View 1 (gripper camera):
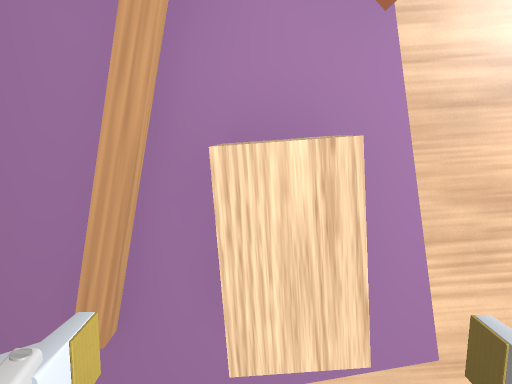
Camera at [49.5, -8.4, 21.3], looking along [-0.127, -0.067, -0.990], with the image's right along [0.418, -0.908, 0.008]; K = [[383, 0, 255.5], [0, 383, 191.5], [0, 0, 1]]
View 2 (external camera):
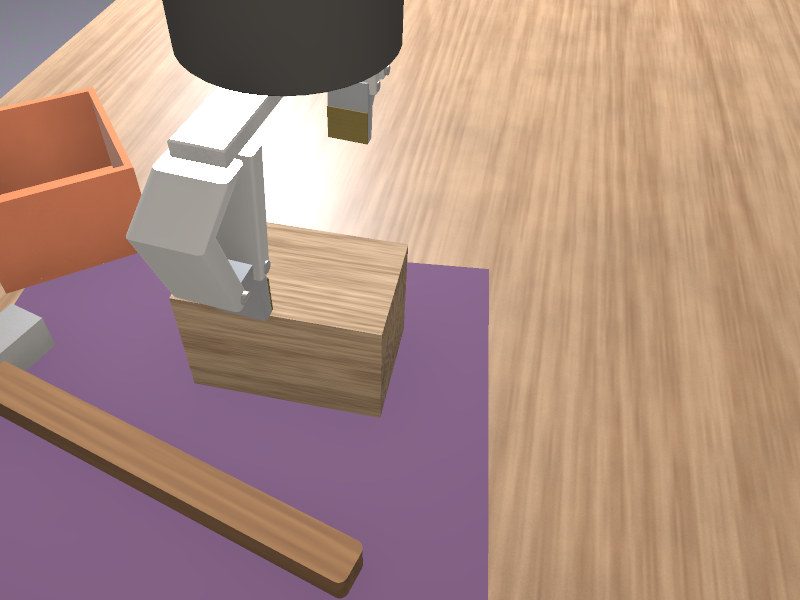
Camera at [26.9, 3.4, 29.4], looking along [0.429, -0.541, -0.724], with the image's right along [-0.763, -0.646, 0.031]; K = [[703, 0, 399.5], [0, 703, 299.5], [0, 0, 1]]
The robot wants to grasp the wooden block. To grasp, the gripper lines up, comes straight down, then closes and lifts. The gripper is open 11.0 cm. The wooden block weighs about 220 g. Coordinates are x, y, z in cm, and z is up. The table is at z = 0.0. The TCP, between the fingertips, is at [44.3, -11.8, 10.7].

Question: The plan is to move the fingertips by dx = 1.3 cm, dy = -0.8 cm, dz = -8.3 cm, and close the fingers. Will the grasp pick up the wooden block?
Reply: Yes.

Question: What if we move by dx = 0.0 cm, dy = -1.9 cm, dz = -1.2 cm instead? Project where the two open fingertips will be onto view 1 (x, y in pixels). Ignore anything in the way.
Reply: [166, 346] and [496, 348]

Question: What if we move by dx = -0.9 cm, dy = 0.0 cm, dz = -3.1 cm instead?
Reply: [123, 318] and [411, 320]

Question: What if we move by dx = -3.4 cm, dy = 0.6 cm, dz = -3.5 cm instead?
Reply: [89, 361] and [364, 363]
